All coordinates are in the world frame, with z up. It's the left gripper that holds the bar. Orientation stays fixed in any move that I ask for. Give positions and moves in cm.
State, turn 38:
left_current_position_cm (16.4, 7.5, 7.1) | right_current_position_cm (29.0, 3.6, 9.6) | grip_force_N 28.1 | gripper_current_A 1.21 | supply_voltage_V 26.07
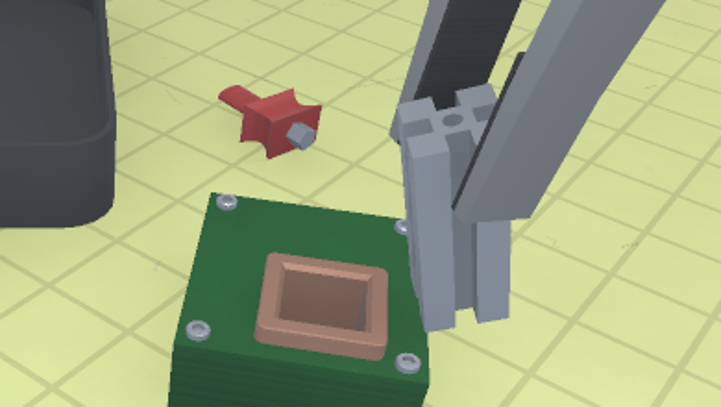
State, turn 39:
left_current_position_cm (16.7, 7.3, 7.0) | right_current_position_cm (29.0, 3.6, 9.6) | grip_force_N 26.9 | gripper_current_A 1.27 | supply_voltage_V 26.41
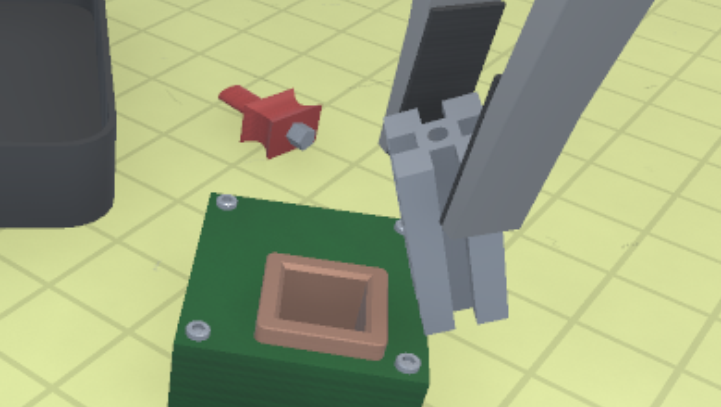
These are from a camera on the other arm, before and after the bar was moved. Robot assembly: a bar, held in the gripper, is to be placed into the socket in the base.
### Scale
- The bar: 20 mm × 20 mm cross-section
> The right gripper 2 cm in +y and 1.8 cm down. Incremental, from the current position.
(0.0, 2.0, -1.8)

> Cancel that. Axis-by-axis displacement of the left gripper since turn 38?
(0.3, -0.2, -0.1)
